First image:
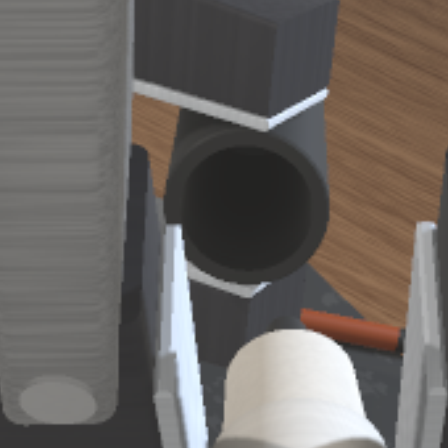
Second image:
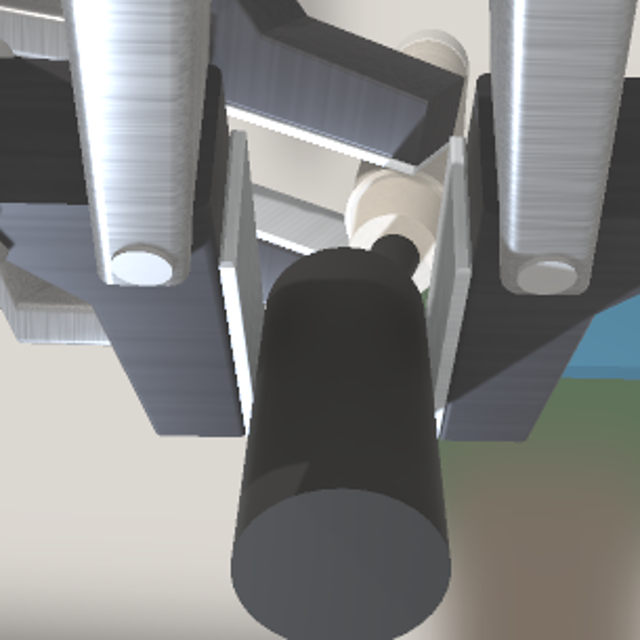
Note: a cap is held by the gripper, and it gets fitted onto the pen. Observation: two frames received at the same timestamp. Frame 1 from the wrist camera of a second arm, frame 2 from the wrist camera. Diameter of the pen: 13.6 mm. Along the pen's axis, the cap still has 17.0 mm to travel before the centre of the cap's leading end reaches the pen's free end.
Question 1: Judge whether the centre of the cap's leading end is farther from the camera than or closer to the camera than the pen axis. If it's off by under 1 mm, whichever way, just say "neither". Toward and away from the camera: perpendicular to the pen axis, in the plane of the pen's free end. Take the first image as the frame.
Closer
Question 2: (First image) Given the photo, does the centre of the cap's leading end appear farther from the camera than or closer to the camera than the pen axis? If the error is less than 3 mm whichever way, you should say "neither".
Closer
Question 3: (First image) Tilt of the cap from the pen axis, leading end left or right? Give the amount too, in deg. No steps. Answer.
Left, 3°
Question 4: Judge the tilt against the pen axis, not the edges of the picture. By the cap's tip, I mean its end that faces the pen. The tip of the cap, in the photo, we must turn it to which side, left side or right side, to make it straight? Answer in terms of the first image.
right
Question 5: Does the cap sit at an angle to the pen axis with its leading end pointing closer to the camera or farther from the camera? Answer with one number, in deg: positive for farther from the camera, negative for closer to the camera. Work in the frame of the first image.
-7
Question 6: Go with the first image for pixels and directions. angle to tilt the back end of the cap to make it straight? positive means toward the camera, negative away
+7°
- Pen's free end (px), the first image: (286, 333)
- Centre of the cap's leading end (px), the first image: (246, 210)
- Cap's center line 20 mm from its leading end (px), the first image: (250, 142)
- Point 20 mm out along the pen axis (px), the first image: (277, 228)
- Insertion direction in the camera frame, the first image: [0.08, 0.68, -0.73]
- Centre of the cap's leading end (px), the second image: (345, 316)
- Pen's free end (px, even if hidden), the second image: (389, 284)
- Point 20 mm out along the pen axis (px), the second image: (374, 361)
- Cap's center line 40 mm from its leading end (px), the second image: (341, 571)
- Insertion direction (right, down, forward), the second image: [0.08, -0.50, 0.86]
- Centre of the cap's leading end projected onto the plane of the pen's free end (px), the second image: (360, 255)
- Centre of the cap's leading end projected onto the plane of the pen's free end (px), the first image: (252, 299)
